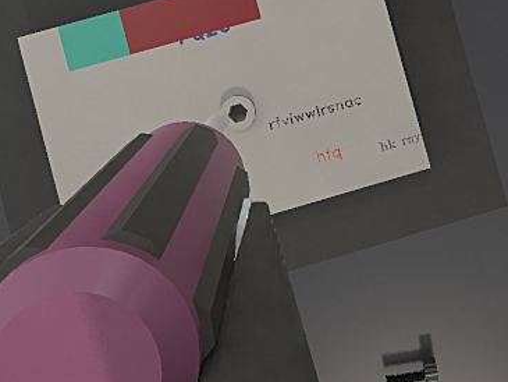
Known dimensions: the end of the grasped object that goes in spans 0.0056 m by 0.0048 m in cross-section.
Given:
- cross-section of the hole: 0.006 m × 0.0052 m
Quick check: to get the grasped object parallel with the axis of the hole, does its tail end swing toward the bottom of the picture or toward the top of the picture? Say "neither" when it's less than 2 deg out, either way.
neither

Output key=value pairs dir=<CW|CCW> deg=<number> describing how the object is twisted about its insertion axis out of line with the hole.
dir=CW deg=15

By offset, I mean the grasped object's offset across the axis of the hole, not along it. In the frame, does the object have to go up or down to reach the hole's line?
It has to go down in the frame.

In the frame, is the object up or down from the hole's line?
It's up from the line in the frame.

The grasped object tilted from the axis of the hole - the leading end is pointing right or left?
Left

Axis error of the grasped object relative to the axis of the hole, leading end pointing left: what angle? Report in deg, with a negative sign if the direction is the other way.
3
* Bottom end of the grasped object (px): (220, 119)
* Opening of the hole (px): (237, 113)
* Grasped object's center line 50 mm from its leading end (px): (193, 167)

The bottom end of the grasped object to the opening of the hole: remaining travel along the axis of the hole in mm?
Hard to tell from nearly end-on: roughly 14 to 38 mm. A look from the side would settle it.
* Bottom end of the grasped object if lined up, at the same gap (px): (222, 130)
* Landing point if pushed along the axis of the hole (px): (235, 103)
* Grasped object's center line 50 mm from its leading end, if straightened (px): (179, 162)
